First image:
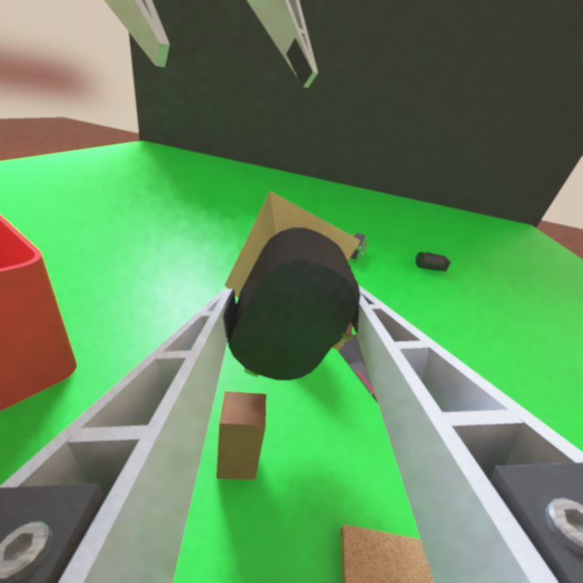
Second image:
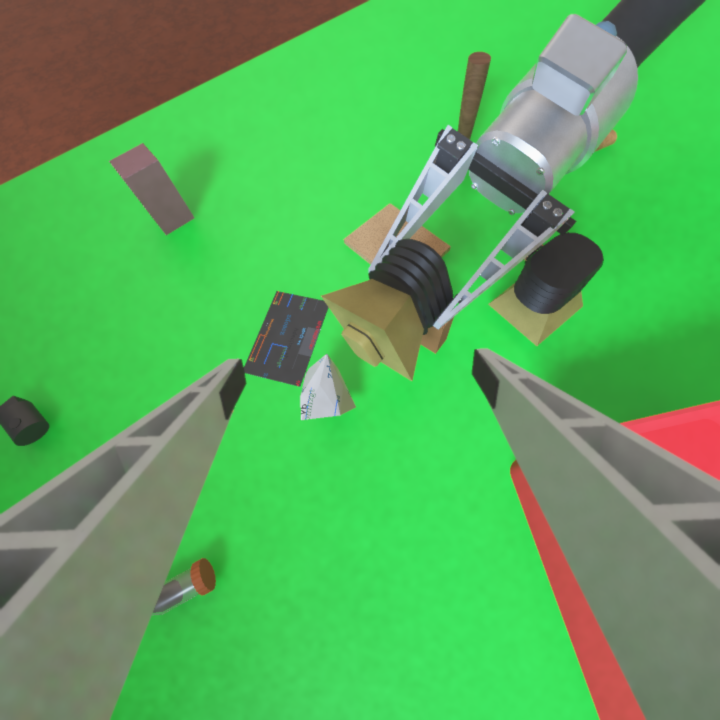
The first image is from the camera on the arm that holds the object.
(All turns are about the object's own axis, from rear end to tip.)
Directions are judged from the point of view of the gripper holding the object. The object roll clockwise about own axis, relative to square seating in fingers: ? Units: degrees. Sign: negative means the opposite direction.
30
